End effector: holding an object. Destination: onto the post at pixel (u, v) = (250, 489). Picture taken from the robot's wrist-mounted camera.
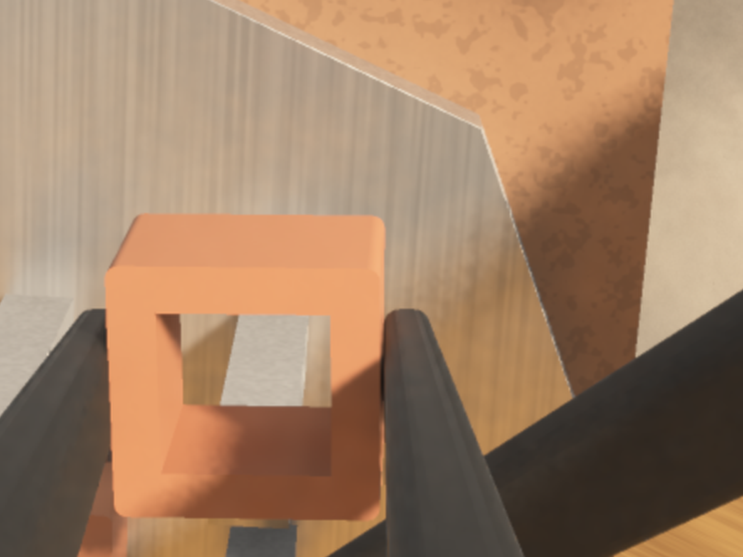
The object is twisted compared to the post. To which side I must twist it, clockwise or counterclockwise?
Clockwise

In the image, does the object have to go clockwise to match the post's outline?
Yes.

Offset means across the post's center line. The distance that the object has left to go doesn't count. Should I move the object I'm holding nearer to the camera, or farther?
I should move it farther.

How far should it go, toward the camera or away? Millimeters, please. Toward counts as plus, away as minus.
-23 mm

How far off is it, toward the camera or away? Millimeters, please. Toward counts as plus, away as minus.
+23 mm
